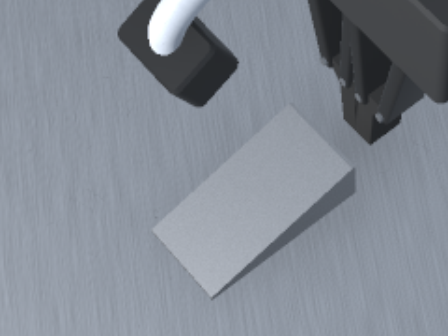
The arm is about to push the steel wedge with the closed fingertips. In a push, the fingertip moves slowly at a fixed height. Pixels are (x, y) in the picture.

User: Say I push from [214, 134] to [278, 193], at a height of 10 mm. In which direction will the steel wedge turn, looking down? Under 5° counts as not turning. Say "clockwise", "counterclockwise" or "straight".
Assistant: straight
